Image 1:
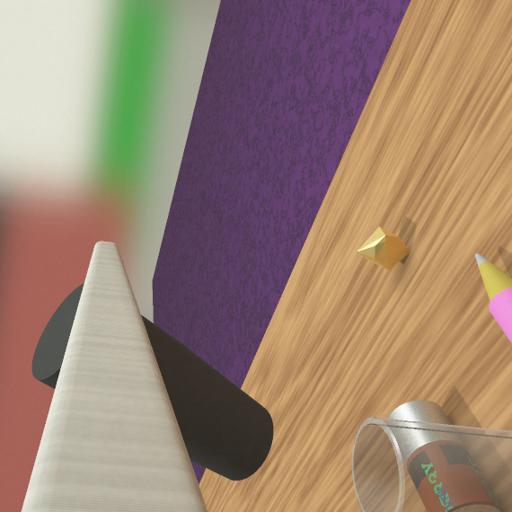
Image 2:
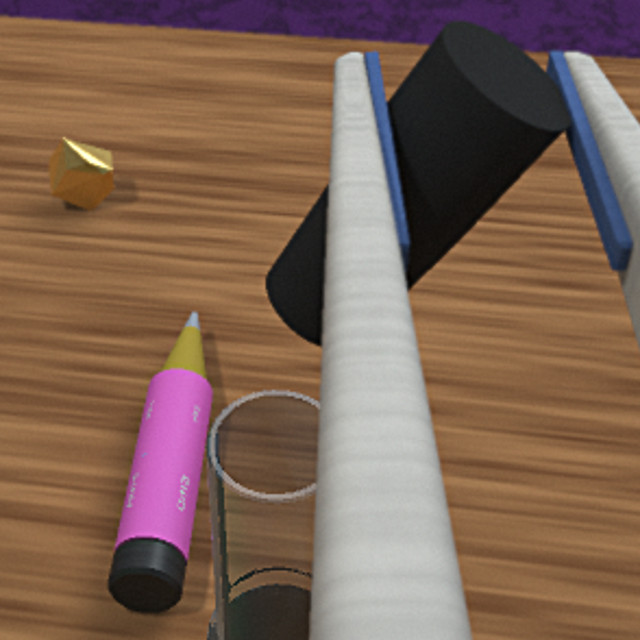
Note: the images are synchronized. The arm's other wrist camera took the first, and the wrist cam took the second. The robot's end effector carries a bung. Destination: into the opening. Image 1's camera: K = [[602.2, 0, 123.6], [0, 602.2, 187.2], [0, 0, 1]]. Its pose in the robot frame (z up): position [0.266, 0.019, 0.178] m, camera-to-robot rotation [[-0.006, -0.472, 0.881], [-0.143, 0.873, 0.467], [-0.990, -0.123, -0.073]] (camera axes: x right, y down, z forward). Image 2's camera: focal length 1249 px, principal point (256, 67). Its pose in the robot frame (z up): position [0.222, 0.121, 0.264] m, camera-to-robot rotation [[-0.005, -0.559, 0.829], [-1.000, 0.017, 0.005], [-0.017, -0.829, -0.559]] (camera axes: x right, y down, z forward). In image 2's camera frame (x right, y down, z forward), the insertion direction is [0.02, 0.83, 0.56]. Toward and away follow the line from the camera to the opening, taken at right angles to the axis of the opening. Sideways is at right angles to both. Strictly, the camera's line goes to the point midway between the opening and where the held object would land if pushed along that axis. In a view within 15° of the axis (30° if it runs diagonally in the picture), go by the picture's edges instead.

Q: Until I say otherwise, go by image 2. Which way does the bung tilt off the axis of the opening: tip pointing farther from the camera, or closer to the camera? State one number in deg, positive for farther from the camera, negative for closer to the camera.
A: -2
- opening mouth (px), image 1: (374, 472)
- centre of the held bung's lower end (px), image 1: (244, 441)
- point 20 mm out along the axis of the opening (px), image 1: (279, 463)
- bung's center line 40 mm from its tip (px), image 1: (84, 340)
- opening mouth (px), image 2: (276, 442)
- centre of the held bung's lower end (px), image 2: (312, 304)
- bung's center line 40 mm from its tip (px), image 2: (486, 99)
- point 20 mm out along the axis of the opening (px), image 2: (274, 349)
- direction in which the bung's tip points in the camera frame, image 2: [-0.51, 0.72, 0.47]
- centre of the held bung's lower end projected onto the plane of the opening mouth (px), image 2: (311, 441)
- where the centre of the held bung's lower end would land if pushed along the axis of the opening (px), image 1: (383, 454)
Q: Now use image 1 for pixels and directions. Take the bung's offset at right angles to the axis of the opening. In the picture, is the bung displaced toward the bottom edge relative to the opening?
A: No
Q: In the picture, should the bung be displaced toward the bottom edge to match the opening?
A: Yes
